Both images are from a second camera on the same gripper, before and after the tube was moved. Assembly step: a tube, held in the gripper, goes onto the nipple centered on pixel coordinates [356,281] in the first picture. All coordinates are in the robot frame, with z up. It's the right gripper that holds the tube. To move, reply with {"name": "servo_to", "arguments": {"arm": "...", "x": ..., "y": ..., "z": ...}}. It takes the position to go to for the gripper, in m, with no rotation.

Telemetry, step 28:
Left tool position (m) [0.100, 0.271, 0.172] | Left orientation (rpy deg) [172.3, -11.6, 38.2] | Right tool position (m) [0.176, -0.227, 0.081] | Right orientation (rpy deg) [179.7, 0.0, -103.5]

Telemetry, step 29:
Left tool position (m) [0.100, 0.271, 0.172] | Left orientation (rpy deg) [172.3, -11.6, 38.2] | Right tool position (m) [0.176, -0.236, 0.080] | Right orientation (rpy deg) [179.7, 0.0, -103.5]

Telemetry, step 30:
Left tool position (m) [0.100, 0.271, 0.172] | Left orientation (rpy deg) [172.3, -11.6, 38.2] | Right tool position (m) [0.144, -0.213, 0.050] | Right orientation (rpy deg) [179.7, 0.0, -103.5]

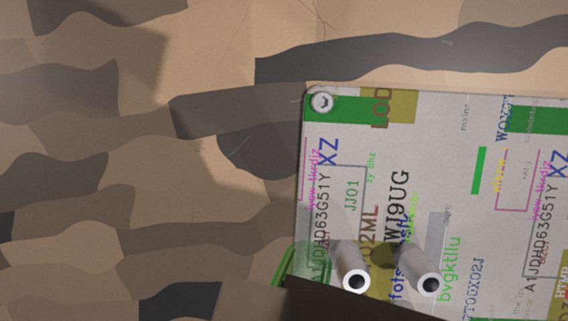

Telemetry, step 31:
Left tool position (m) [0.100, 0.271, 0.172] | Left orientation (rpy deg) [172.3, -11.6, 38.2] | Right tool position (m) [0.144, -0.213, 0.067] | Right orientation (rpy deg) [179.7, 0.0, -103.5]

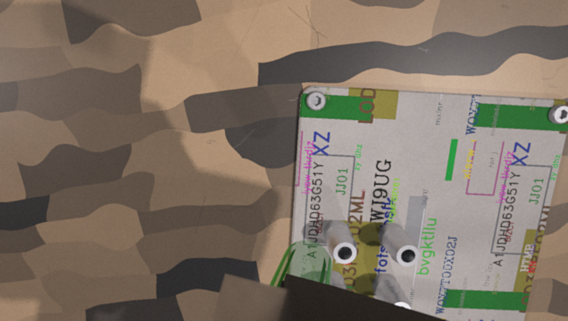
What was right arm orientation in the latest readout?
[179.7, 0.0, -103.5]
